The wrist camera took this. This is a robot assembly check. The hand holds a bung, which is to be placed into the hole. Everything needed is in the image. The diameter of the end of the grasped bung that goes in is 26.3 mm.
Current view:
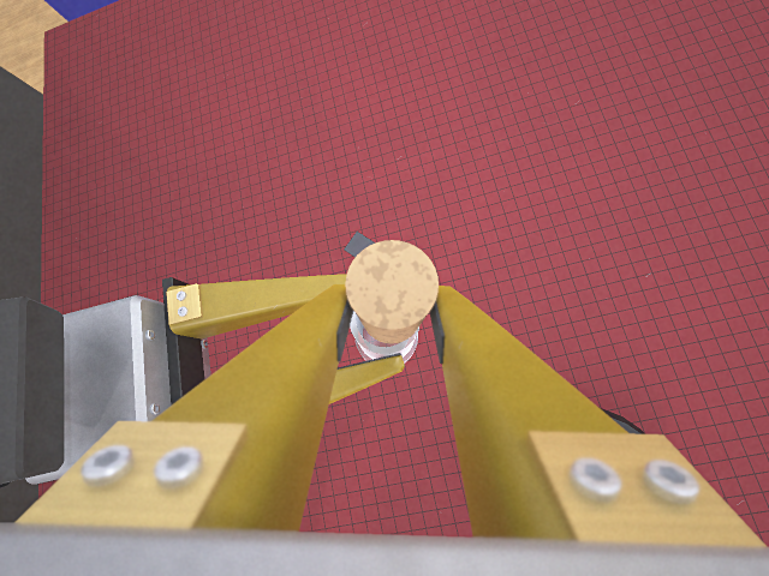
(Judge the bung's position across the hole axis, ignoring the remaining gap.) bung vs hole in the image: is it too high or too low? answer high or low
low
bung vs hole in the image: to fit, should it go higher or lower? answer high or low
high
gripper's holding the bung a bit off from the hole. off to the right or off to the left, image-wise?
to the right
